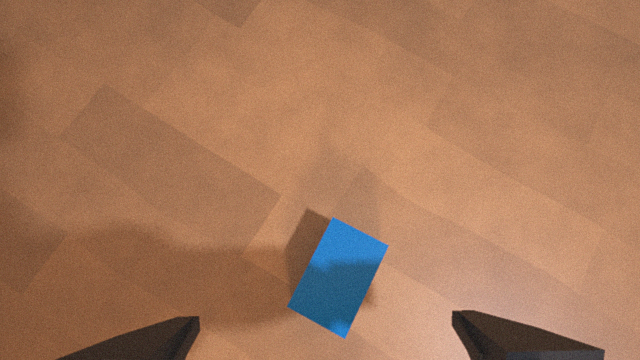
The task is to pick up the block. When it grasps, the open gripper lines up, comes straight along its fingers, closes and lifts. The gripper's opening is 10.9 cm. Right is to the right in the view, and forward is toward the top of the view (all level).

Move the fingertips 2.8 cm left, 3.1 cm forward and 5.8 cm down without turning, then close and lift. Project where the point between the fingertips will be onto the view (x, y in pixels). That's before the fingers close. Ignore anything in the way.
(279, 254)

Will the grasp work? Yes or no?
No

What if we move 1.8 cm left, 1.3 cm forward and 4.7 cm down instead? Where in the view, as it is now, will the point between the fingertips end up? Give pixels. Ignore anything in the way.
(292, 285)

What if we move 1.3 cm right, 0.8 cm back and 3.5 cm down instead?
(351, 328)

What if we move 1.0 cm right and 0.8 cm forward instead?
(347, 301)

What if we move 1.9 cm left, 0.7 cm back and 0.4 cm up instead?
(280, 339)

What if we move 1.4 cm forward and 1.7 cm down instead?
(325, 284)

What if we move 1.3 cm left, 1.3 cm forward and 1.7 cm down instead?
(299, 287)
